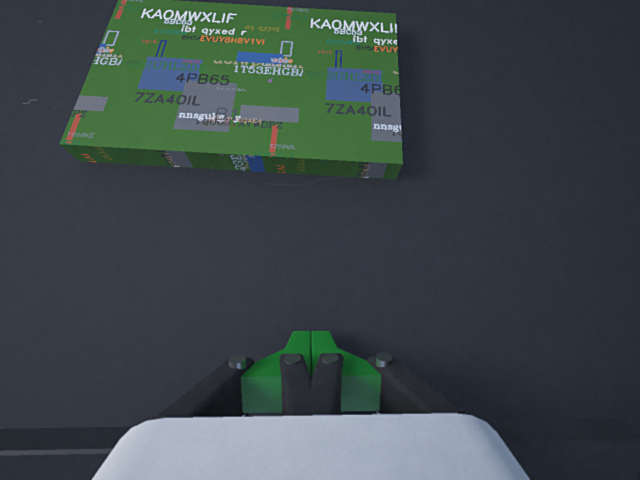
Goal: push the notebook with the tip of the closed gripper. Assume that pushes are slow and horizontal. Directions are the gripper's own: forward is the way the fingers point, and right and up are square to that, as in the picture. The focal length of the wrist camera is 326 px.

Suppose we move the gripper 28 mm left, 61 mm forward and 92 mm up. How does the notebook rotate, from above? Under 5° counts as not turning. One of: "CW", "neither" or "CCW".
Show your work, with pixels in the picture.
The push goes from (311, 345) to (251, 96).
In the picture, it goes mostly up.
The center of mass is at (248, 82).
The push's line passes through the center of mass.
Pushing up, through the center of mass, slides it with almost no turn.
Answer: neither

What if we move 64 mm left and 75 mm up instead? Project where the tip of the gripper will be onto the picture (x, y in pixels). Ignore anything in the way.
(88, 113)

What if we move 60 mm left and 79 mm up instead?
(101, 98)

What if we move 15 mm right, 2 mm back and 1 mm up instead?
(356, 344)

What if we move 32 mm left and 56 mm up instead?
(205, 179)
